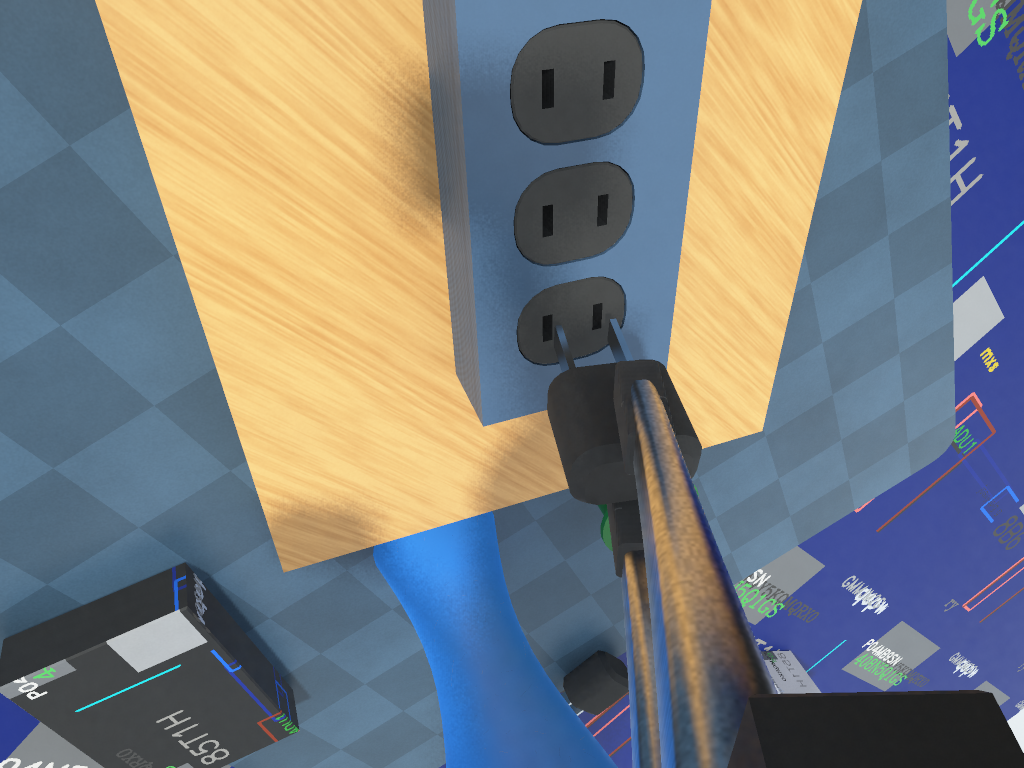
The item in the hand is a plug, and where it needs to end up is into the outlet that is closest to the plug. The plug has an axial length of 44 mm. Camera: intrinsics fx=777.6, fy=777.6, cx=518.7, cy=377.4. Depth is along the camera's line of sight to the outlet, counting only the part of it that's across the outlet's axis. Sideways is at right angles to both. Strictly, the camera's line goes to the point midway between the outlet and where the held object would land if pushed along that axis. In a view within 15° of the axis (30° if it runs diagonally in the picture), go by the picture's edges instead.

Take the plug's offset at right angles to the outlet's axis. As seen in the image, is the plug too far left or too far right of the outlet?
Too far right

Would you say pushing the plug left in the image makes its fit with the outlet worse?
No

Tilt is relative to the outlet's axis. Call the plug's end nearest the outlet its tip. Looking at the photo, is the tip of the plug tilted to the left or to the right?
To the right.
